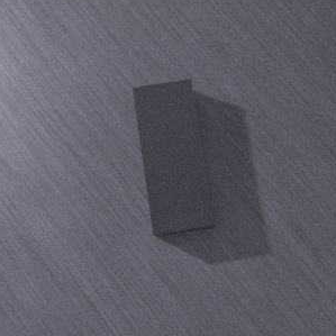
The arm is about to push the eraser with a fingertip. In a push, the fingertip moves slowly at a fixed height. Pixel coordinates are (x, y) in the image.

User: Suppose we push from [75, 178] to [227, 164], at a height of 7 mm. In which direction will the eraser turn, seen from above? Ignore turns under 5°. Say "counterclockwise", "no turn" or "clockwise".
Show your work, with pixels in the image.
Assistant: In the image, it goes mostly right.
The center of mass is at [173, 157].
The push's line passes below the center of mass.
Pushing right, below the center of mass, turns it counterclockwise.
Answer: counterclockwise
